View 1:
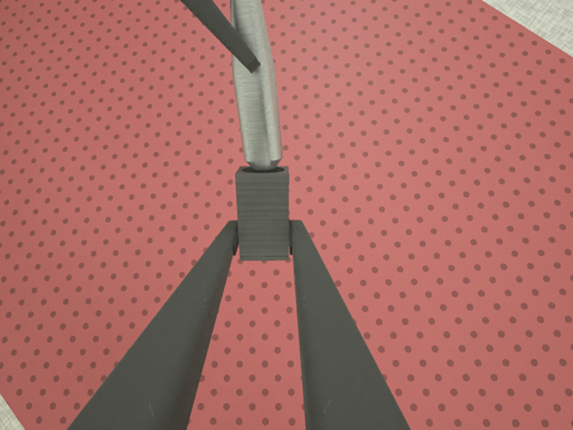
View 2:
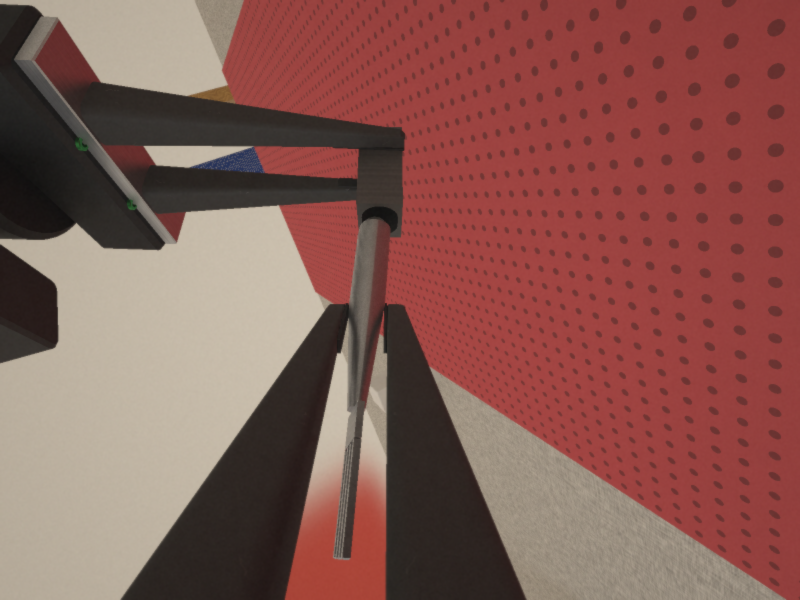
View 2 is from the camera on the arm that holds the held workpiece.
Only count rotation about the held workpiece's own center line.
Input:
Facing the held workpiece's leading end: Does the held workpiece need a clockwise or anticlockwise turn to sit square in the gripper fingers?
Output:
Clockwise
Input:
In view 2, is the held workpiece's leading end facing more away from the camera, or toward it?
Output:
Away
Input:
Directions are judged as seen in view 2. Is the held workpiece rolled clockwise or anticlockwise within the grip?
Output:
Clockwise
